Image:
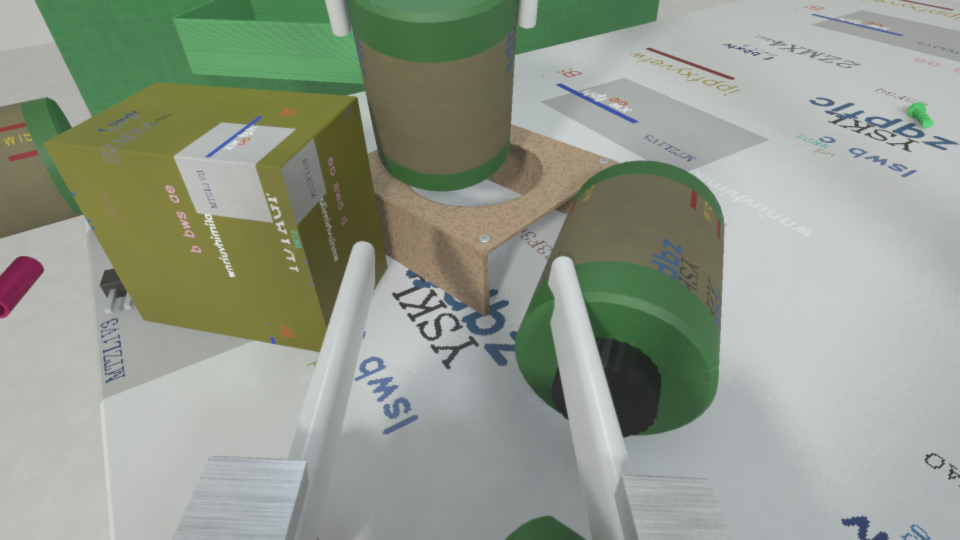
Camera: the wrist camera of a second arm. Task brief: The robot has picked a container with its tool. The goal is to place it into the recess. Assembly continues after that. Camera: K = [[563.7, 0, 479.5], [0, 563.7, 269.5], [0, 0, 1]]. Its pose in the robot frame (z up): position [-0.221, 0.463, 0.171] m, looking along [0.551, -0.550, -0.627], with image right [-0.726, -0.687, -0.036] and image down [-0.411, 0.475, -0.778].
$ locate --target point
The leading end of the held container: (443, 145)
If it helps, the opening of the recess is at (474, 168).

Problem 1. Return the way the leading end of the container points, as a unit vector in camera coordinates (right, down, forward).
[0.00, 0.56, 0.83]
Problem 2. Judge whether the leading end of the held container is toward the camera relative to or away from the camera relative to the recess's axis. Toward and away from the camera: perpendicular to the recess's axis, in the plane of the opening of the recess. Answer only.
Away
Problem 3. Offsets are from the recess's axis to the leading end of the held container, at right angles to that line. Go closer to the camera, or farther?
Closer.
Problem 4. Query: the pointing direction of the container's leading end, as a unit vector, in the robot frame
[0.23, -0.19, -0.95]
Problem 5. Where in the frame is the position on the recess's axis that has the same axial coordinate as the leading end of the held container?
(473, 151)
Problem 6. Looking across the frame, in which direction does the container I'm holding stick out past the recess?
To the left.
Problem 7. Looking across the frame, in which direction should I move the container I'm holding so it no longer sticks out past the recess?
To the right.
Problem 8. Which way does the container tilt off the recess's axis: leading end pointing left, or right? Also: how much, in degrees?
Left, 1 degree
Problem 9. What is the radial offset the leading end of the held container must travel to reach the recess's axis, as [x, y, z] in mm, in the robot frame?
[-15.7, -4.7, 0.0]
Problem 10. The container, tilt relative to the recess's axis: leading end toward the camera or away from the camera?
Away
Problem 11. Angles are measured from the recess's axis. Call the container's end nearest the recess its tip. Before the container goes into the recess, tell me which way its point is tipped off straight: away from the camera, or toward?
Away
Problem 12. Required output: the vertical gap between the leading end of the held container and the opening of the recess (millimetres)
9.0 mm
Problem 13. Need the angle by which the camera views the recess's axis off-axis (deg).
61 degrees
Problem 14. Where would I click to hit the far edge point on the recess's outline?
(471, 137)
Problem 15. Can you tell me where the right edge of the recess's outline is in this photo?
(542, 163)
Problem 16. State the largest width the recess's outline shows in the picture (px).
137 px
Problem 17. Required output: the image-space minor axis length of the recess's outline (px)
66 px
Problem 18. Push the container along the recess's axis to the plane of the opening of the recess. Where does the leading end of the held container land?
(445, 161)
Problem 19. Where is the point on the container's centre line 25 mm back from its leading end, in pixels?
(440, 103)
